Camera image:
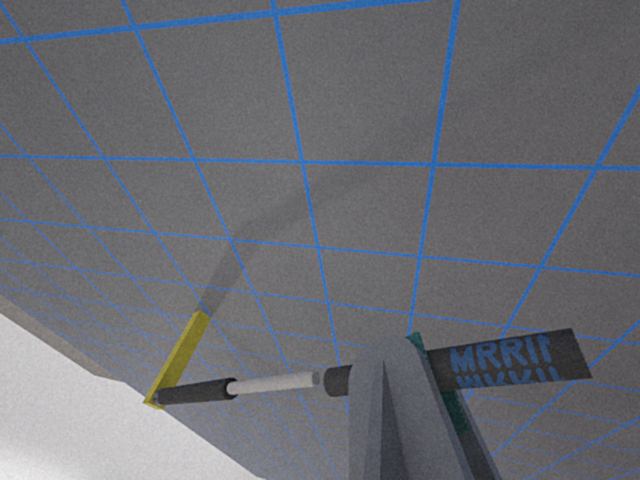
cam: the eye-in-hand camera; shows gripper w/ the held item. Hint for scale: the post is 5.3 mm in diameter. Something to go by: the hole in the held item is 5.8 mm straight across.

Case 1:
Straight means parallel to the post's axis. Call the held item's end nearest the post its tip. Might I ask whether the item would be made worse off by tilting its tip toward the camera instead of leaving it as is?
Yes
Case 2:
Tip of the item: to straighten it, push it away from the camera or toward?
Away
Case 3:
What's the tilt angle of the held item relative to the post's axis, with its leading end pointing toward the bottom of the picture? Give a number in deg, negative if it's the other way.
0
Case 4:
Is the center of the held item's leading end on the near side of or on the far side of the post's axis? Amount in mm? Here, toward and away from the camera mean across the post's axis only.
Far side, 1 mm
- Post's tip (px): (316,378)
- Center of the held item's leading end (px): (331,382)
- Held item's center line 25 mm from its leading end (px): (395,374)
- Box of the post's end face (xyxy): [311, 371, 320, 384]
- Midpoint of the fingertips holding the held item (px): (397,357)
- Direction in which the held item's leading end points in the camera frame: [-0.77, 0.34, 0.54]
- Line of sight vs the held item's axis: 53°
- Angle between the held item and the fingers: 75°
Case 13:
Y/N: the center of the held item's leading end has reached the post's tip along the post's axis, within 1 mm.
No
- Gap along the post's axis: 7 mm
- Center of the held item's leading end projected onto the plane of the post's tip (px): (317,383)
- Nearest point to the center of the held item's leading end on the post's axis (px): (329,376)
